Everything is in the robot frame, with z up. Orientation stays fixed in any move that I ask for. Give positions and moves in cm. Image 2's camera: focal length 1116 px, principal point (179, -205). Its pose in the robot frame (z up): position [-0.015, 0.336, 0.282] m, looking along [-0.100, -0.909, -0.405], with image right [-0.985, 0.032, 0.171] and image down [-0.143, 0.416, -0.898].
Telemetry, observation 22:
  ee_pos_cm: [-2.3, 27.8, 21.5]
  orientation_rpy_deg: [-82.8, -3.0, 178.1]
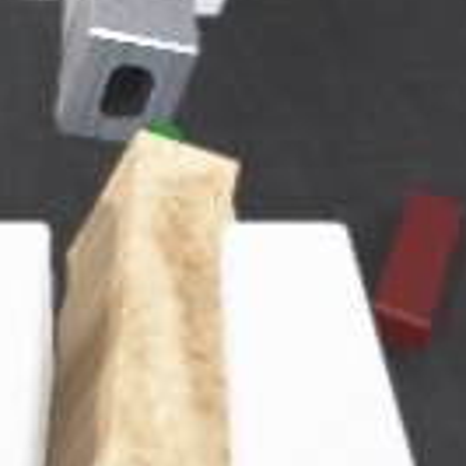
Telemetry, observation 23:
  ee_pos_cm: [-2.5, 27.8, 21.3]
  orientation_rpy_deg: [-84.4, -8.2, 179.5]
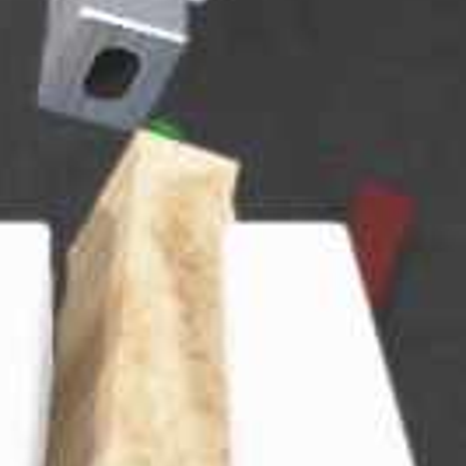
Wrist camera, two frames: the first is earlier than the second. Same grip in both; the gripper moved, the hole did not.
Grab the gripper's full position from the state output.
[-2.5, 27.8, 21.3]
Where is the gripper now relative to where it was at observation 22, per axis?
[-0.2, 0.0, -0.2]
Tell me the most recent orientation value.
[-84.4, -8.2, 179.5]
